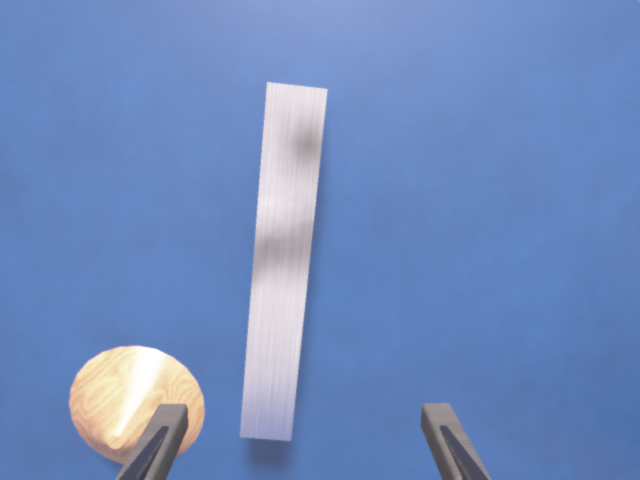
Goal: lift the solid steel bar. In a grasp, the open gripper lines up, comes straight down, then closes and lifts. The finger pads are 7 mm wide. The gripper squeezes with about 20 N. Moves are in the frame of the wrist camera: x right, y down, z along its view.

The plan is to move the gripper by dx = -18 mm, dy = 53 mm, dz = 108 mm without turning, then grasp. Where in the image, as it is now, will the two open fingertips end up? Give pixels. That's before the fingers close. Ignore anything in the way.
[213, 432] and [347, 431]

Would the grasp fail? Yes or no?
Yes

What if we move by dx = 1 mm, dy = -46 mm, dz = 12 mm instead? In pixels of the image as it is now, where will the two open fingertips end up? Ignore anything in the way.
[200, 276] and [415, 277]

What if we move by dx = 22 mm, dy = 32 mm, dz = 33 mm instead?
[265, 460] and [455, 459]

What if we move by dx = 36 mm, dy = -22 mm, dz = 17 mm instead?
[296, 340] and [503, 341]

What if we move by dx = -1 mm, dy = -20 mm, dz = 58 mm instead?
[224, 323] and [391, 324]
